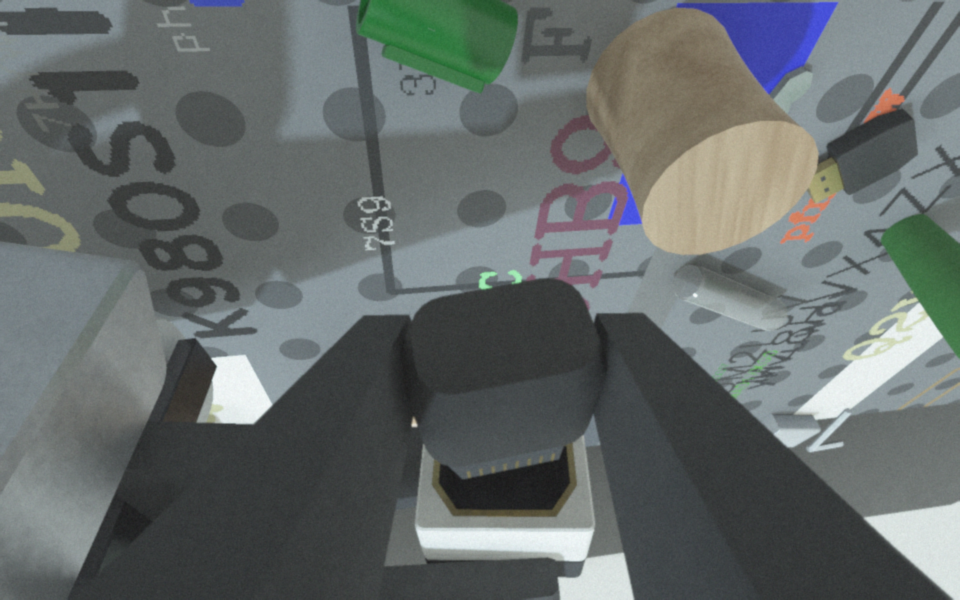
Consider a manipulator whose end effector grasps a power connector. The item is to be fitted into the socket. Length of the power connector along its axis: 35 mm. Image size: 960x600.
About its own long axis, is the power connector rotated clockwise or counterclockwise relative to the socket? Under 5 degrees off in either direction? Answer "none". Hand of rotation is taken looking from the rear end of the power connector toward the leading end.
Counterclockwise
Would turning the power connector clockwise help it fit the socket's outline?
Yes.
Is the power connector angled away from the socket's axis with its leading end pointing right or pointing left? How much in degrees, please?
Left, 0.1 degrees
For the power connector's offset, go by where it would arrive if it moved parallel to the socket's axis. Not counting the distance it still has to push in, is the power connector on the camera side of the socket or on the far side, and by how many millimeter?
On the far side, 3 mm.
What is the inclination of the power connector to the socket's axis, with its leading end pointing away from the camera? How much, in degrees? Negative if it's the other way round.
11.2
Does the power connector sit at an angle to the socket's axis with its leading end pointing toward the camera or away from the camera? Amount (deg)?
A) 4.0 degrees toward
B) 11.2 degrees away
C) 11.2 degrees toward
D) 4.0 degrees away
B
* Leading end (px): (503, 435)
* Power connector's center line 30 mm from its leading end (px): (502, 352)
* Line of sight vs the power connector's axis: 19.5 degrees
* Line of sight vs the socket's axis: 26.7 degrees
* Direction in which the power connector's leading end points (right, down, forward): [0.03, 0.55, 0.83]
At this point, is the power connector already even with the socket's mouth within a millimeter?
No
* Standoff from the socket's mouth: 9 mm
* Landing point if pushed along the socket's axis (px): (503, 461)
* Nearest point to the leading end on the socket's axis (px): (503, 451)
